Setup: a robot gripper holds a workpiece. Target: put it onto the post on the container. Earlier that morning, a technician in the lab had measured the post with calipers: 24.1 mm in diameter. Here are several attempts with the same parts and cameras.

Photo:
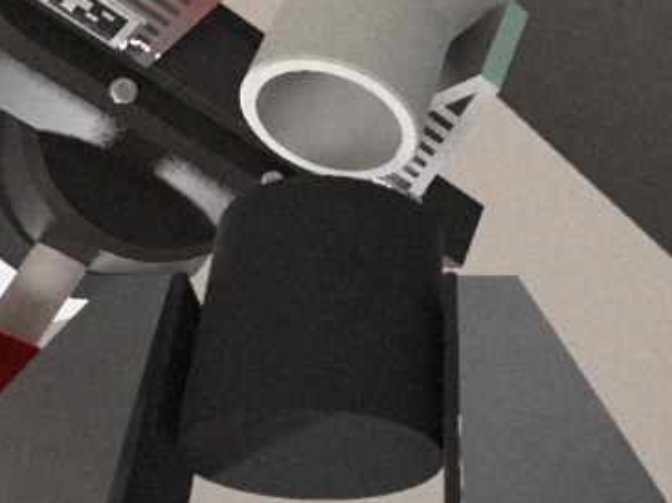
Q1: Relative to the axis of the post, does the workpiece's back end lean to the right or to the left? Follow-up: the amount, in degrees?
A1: right, 11 deg
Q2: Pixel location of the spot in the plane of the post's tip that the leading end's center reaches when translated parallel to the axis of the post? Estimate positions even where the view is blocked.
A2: (355, 167)
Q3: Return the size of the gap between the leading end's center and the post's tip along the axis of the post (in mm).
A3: 11.7 mm

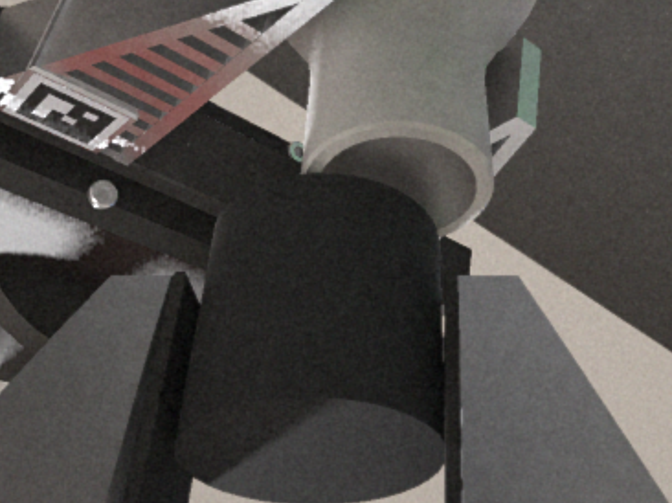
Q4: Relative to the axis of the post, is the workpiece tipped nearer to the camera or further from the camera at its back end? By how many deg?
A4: 0 deg
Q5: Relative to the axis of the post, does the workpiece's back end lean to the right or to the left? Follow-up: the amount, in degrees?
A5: 0 deg
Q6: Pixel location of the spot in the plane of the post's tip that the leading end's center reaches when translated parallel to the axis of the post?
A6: (329, 226)
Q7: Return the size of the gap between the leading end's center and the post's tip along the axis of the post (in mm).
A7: 2.6 mm

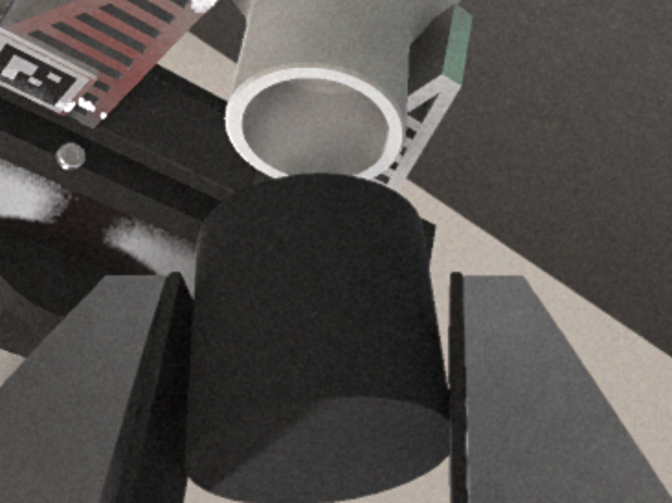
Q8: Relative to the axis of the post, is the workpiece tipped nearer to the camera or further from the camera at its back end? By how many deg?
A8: further, 1 deg
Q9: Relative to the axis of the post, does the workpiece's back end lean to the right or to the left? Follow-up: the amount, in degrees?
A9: right, 8 deg
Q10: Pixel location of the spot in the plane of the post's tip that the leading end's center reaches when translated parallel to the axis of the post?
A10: (322, 163)
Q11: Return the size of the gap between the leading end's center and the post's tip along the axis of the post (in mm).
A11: 13.5 mm

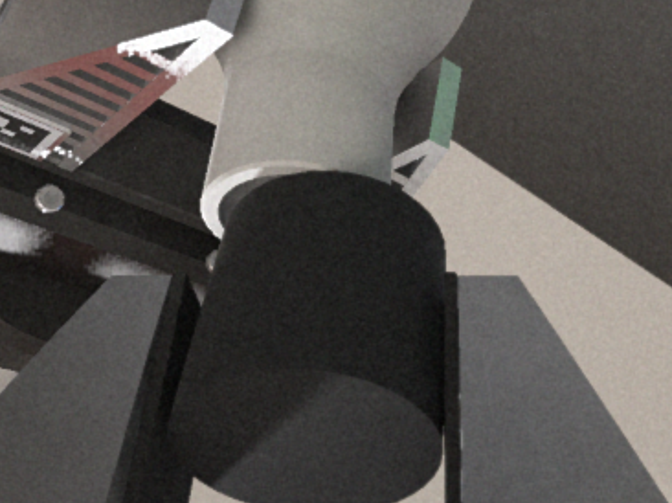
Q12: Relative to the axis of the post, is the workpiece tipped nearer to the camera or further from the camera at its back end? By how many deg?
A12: nearer, 11 deg
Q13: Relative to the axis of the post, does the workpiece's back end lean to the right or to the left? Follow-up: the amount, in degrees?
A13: left, 3 deg
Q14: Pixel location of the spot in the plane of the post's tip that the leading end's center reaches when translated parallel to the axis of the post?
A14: (337, 232)
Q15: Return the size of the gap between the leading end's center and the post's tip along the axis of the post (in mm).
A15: 2.8 mm

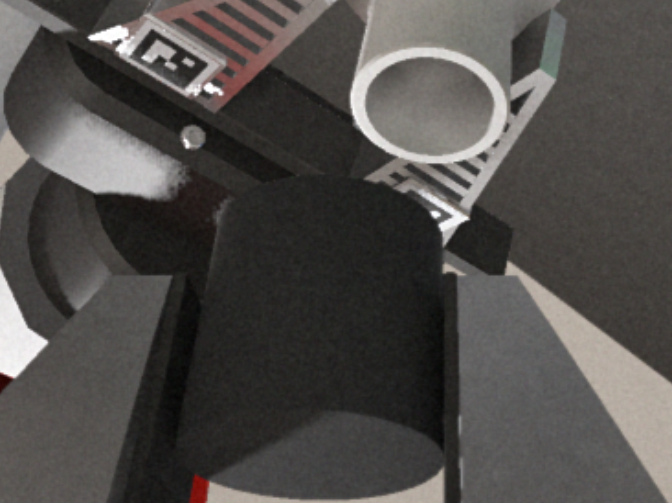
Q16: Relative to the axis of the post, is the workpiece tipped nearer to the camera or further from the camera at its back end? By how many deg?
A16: further, 7 deg
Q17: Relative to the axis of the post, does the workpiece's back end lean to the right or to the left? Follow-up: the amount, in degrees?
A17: right, 6 deg
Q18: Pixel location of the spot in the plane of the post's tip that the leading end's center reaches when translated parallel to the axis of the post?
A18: (361, 103)
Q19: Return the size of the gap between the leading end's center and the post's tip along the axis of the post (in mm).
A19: 26.6 mm
